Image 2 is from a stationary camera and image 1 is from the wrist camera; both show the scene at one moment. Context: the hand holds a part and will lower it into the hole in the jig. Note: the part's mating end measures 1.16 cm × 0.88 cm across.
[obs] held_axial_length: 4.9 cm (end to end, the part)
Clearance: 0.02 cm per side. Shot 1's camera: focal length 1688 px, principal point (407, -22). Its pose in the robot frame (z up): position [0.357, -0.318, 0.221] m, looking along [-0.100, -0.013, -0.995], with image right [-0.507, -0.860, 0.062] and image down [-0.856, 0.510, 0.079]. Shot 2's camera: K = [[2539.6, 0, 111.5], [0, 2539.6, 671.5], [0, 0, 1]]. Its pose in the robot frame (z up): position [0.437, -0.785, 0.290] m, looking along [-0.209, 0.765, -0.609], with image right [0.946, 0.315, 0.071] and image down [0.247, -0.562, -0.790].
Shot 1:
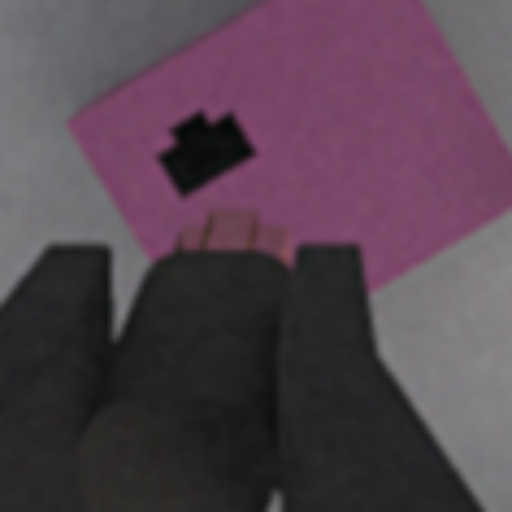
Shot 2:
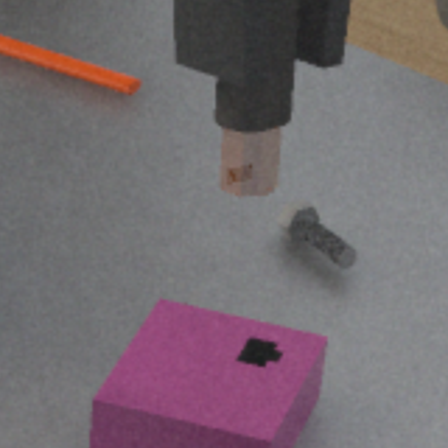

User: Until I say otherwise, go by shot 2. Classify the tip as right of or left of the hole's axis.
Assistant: Left
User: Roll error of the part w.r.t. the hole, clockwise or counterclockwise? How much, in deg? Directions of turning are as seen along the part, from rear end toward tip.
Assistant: Clockwise, 30 deg
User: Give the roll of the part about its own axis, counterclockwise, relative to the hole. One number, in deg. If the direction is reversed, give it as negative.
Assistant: -30
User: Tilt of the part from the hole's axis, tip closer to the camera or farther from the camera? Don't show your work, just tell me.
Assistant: Closer
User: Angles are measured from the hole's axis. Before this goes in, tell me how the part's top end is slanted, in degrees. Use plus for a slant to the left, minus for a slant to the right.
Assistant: +3°
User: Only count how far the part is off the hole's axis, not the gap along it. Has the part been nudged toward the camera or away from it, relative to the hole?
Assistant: Toward it
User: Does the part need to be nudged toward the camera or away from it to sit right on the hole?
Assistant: Away from it
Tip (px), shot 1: (235, 253)
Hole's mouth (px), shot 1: (206, 155)
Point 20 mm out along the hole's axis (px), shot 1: (197, 185)
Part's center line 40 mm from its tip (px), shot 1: (190, 421)
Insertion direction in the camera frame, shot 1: [-0.06, -0.08, 0.99]
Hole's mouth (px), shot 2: (257, 352)
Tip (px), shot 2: (248, 188)
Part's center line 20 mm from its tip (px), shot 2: (254, 99)
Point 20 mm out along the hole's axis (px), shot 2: (266, 275)
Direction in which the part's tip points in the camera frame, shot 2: [-0.03, 0.87, 0.50]
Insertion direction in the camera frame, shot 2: [-0.07, 0.79, 0.61]
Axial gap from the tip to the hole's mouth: 42 mm
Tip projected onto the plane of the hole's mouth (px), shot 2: (229, 352)
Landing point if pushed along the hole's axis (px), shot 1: (248, 179)
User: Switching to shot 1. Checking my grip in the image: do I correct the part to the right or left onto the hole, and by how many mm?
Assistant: Left, 6 mm
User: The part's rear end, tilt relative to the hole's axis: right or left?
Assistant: Left
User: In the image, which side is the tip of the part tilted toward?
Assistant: Right
